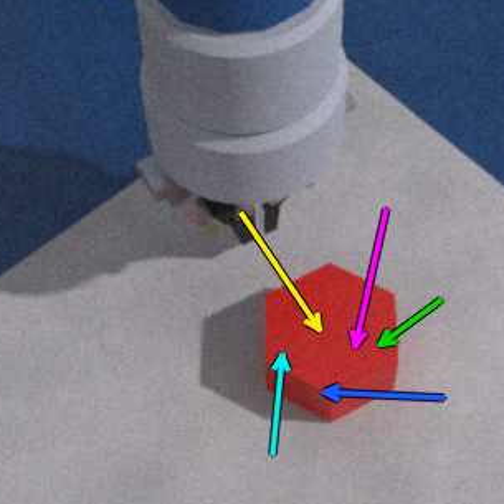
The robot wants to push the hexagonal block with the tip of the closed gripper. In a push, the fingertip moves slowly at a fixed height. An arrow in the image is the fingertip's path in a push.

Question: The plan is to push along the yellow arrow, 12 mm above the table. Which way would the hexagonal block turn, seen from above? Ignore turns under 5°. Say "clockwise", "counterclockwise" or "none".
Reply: none
